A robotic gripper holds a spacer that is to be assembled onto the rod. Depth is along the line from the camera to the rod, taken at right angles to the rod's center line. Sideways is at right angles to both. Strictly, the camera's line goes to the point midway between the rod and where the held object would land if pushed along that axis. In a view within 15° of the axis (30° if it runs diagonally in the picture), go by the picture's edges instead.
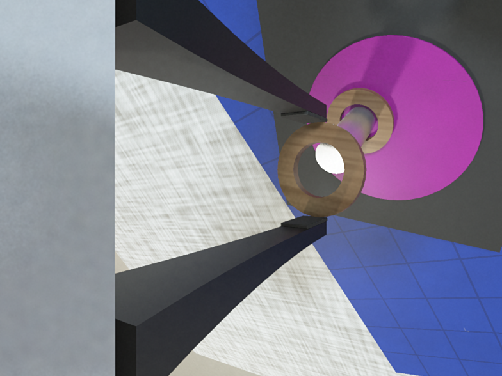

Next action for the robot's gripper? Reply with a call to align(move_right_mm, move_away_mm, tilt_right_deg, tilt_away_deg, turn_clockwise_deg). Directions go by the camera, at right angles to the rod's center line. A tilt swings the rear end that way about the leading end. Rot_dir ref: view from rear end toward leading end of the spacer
align(0.6, 0.8, 19, 23, 0)
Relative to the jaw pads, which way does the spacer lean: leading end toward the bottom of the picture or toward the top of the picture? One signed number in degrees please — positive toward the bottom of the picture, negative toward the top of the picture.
0
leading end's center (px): x=321, y=169
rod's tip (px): x=332, y=157
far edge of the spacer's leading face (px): x=291, y=198
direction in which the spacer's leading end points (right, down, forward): [0.42, 0.00, 0.91]
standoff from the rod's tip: 14.4 mm
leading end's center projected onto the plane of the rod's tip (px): x=332, y=155
